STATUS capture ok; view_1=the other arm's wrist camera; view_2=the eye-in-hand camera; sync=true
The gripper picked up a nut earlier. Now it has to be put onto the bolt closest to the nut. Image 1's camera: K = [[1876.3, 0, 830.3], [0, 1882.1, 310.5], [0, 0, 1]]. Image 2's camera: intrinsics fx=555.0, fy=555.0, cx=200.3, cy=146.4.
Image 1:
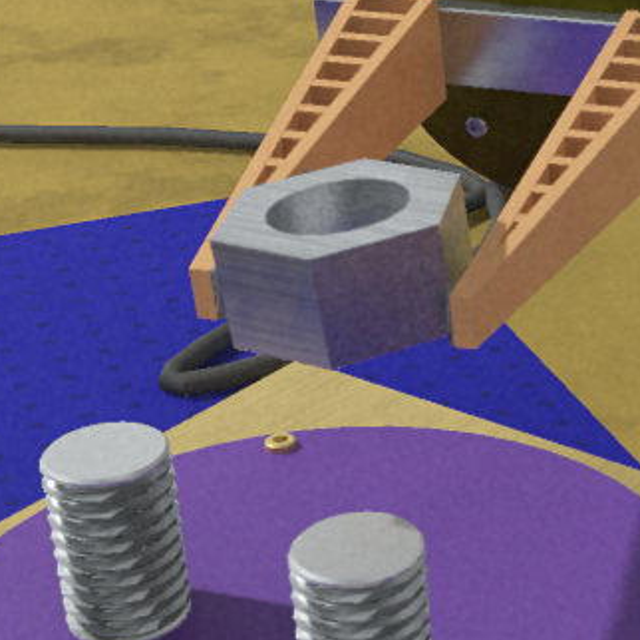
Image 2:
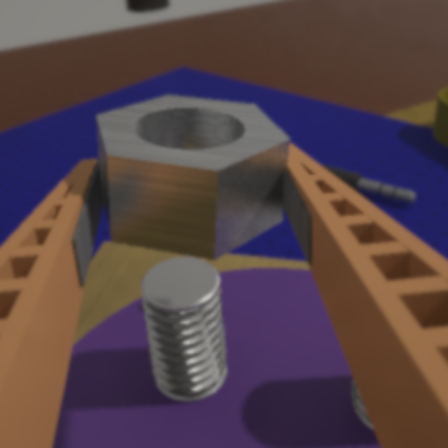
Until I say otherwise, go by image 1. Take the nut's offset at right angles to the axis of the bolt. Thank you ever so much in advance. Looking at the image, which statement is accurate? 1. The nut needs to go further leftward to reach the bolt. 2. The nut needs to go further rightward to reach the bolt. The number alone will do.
1
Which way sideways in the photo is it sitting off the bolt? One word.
right
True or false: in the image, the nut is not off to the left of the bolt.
True
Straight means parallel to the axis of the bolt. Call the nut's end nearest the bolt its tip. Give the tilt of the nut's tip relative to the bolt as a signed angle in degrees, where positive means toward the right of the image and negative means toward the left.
+6°
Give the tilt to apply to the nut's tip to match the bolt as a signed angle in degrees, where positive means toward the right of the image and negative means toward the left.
-6°
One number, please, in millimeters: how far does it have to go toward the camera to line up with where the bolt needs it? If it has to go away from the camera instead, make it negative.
+19 mm
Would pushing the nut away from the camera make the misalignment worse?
Yes
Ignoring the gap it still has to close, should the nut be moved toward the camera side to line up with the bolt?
Yes
